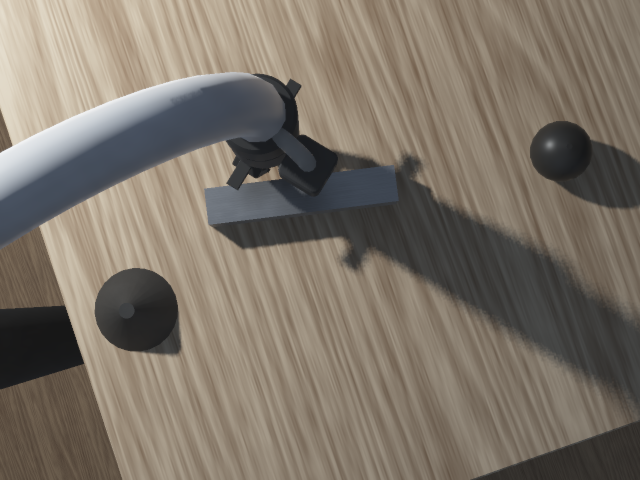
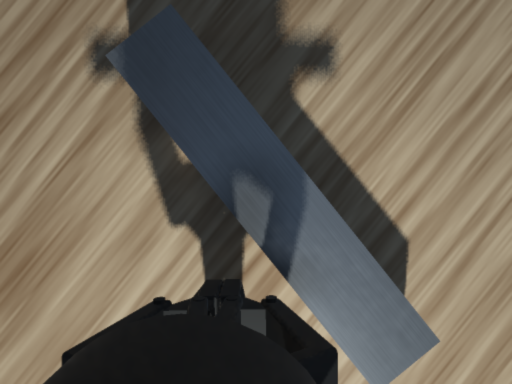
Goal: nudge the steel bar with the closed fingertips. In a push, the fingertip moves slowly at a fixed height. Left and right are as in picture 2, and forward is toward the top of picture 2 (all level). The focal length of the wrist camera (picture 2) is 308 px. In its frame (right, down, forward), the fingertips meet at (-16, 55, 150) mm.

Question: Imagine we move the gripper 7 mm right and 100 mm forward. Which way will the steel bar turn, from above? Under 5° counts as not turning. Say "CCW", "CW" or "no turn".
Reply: CW
